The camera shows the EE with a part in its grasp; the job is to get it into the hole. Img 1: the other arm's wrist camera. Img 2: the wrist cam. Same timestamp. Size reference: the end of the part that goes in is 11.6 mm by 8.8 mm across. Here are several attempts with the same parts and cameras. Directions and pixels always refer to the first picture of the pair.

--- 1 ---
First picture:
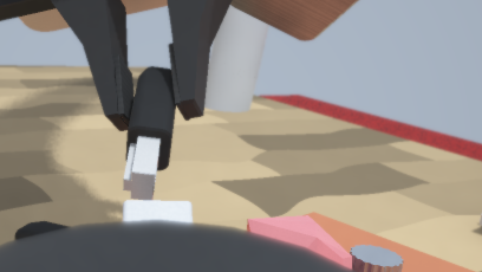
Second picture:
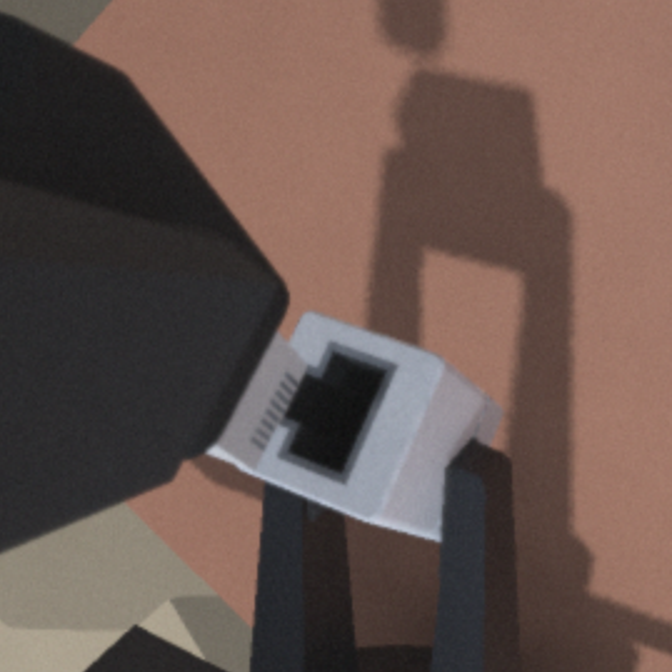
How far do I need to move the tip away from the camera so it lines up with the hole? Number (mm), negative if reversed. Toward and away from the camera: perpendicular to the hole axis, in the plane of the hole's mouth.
3.1

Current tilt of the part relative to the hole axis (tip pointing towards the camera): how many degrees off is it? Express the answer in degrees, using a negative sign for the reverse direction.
8

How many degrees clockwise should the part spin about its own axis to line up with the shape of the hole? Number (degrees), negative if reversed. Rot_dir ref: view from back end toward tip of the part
2

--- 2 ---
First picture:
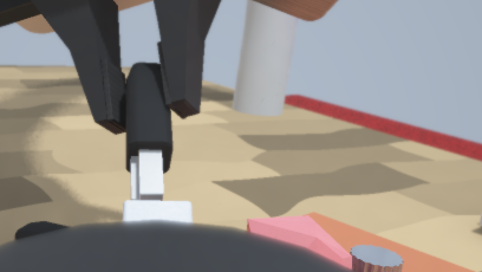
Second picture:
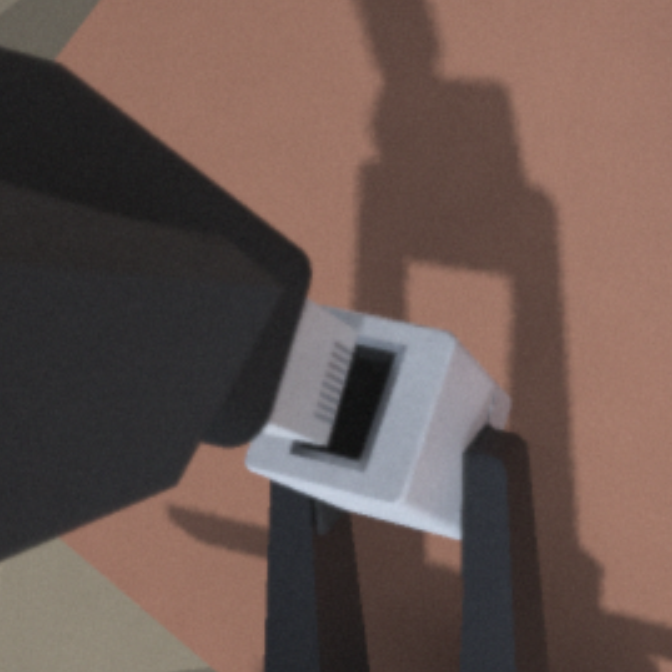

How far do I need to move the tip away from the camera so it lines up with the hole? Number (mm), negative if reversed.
0.2

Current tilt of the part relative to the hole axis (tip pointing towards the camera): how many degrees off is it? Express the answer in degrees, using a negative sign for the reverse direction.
-3

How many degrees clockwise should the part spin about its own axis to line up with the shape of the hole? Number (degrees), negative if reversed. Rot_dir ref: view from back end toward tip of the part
2

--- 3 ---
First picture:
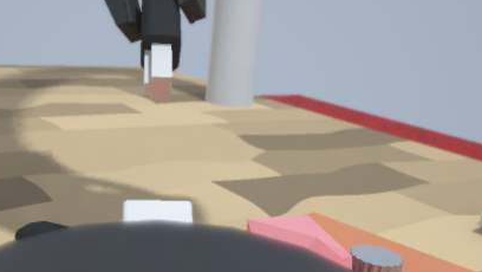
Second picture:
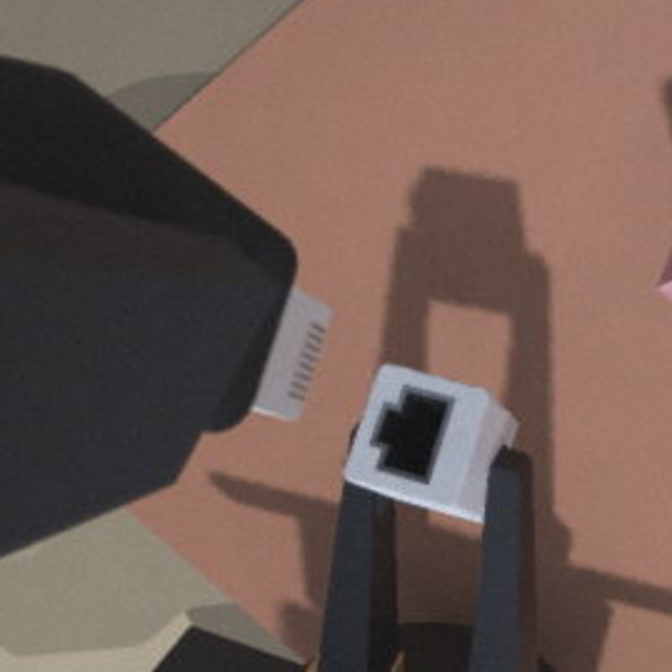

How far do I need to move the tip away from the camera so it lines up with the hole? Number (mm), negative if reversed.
1.0

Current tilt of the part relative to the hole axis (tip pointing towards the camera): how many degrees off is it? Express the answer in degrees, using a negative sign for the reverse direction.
-3

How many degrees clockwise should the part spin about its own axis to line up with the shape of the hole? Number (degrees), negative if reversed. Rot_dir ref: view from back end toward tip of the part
1

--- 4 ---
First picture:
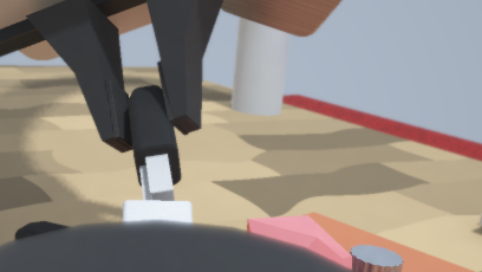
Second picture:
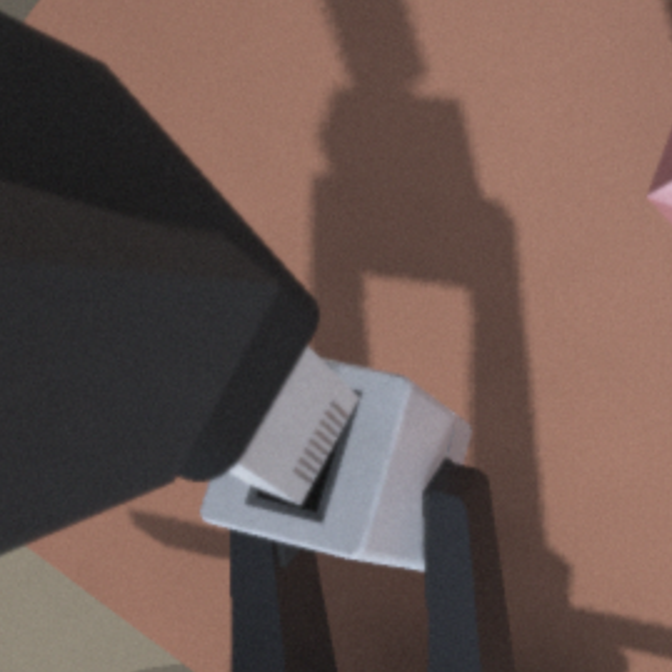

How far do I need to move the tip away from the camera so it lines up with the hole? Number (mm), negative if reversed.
-0.4

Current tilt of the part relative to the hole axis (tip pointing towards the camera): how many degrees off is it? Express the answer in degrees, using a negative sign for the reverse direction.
10

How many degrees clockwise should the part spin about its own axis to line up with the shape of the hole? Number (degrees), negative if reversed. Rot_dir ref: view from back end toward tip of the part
-8

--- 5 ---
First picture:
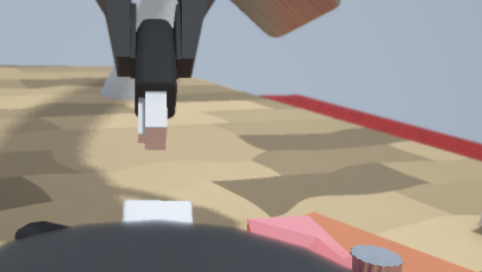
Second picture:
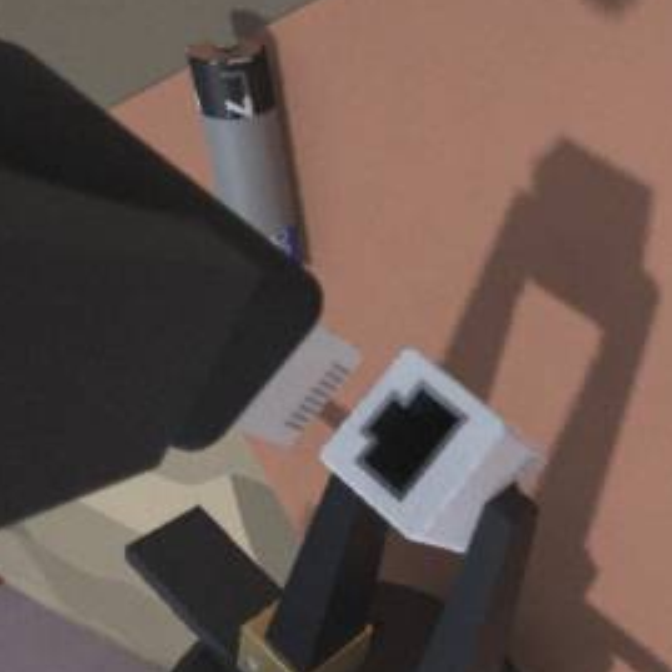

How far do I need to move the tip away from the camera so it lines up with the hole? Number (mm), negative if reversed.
0.0

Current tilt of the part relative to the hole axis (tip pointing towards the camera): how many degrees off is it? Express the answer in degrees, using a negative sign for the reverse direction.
0

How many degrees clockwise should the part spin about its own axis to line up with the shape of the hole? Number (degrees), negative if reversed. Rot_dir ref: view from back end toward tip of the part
0

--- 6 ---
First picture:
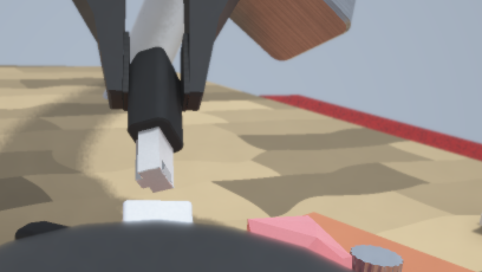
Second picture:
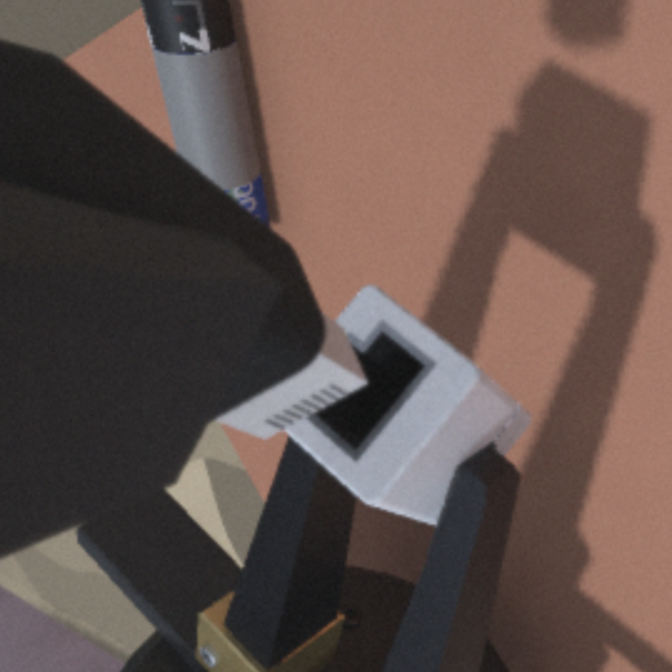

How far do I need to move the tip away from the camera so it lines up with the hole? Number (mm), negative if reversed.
2.8

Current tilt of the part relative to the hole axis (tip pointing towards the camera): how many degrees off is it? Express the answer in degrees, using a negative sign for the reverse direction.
0

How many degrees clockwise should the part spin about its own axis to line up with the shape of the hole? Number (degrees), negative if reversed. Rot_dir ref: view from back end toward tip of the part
-24
